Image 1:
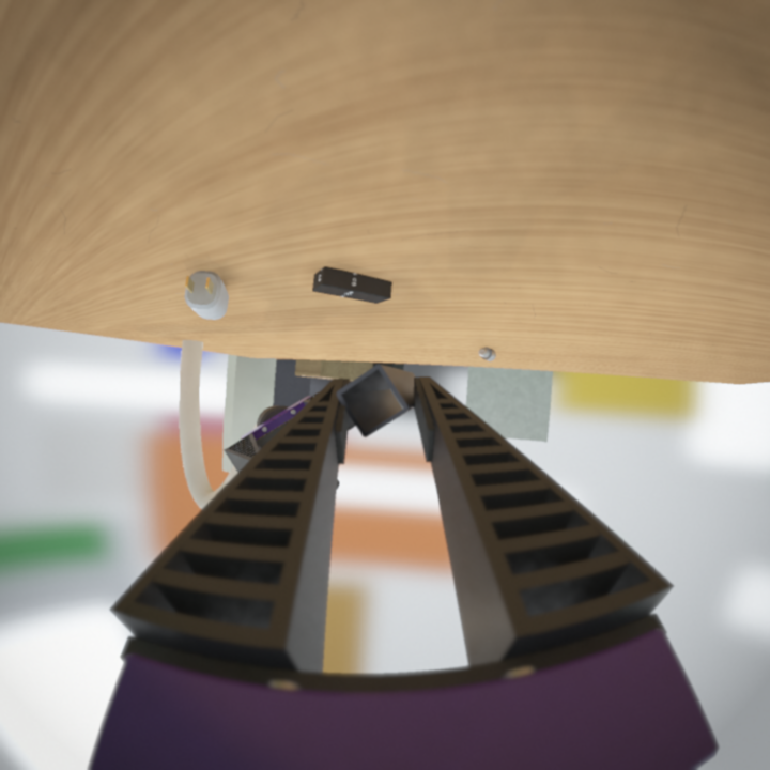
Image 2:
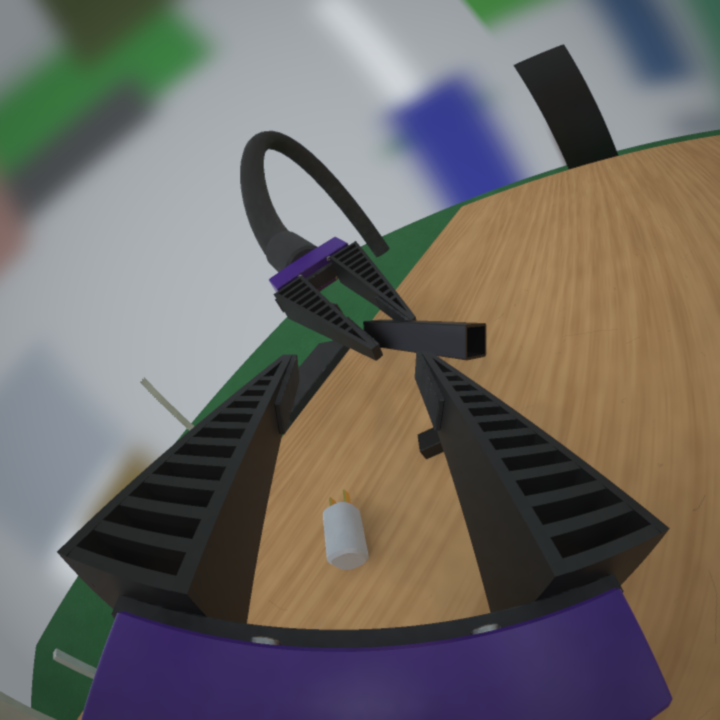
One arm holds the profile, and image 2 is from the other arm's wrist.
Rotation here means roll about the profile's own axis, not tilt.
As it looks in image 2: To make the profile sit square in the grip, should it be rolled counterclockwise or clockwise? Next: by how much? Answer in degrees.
counterclockwise, 32°

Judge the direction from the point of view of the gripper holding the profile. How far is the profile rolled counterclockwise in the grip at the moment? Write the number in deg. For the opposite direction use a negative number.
32
